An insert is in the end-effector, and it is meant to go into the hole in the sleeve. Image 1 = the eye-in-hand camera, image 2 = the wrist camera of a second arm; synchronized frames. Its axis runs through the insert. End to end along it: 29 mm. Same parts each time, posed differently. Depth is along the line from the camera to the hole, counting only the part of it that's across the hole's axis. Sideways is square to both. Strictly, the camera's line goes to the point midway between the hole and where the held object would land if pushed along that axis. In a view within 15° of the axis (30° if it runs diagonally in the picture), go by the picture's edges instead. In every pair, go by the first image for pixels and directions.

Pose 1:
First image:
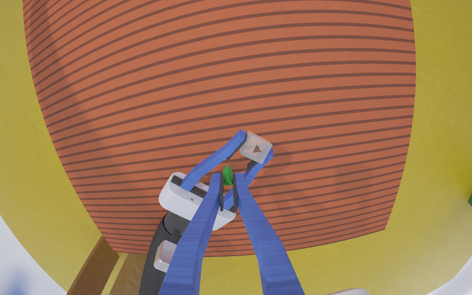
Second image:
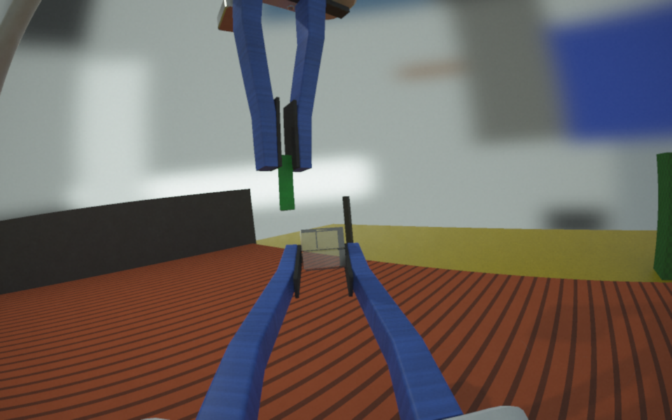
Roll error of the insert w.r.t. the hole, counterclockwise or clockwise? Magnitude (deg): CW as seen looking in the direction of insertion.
Clockwise, 3°

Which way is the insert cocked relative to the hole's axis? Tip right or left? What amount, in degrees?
Right, 4°

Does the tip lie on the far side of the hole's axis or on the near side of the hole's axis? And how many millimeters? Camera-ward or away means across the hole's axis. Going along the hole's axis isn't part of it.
Far side, 3.3 mm
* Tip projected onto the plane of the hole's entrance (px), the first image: x=227, y=165

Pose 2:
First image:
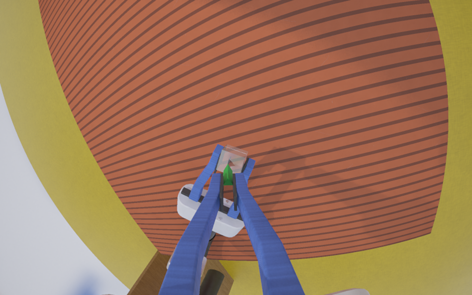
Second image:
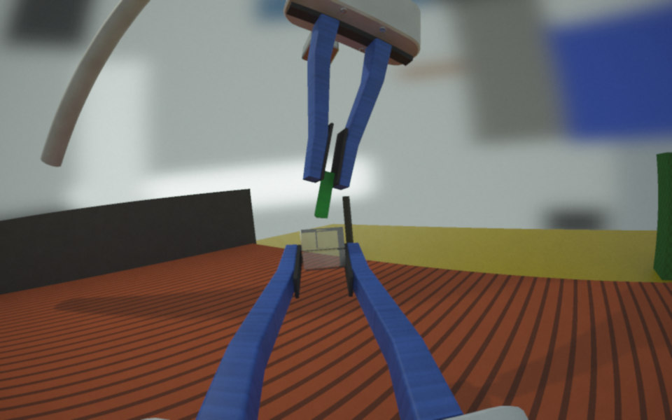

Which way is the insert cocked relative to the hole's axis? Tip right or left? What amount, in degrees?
Left, 14°

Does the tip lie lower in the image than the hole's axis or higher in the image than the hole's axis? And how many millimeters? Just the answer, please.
Lower, 2.1 mm
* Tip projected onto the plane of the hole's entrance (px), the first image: x=229, y=165

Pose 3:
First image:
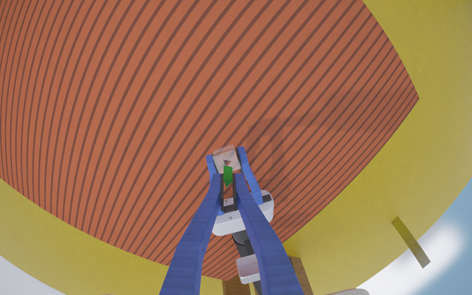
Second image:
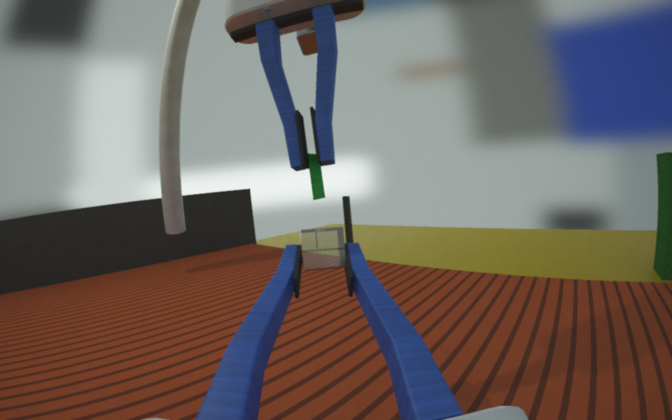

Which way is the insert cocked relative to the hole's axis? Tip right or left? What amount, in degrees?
Right, 3°

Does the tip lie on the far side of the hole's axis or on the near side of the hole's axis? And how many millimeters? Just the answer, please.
Near side, 1.7 mm
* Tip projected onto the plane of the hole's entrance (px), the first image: x=226, y=161
